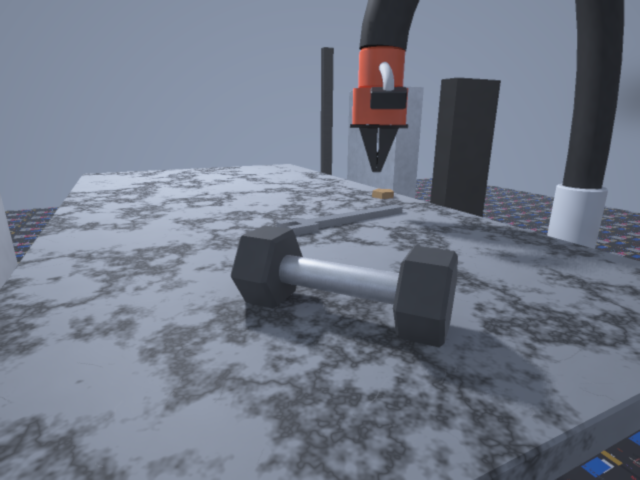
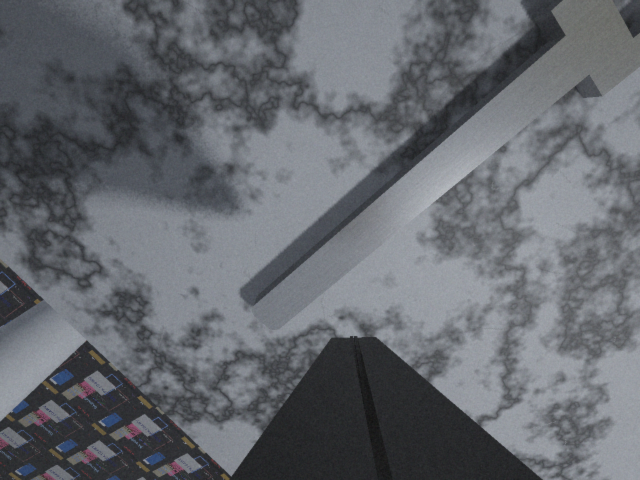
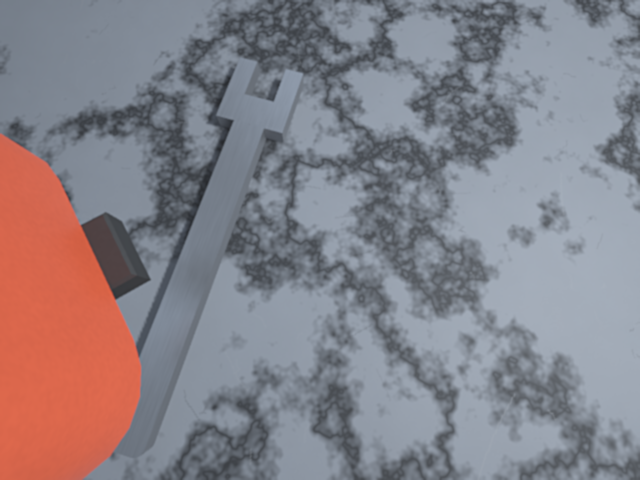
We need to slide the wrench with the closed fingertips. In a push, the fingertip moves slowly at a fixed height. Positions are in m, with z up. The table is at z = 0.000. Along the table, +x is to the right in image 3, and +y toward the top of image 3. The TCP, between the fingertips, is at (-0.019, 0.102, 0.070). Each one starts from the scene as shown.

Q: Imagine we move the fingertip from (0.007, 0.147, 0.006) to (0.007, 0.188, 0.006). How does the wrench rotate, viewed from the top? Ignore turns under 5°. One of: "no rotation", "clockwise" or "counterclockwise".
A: no rotation

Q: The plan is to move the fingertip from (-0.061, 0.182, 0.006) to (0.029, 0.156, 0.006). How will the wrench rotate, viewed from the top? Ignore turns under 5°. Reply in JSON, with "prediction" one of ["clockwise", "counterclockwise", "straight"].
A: {"prediction": "counterclockwise"}

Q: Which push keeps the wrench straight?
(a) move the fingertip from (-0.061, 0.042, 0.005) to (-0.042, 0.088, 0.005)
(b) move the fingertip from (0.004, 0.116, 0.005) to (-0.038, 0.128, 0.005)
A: (a)

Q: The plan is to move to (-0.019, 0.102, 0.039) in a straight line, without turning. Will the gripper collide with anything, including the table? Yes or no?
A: No

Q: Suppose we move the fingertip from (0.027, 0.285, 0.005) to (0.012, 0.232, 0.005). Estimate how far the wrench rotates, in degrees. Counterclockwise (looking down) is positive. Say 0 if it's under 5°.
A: 0

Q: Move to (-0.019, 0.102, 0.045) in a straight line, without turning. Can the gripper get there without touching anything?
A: Yes.
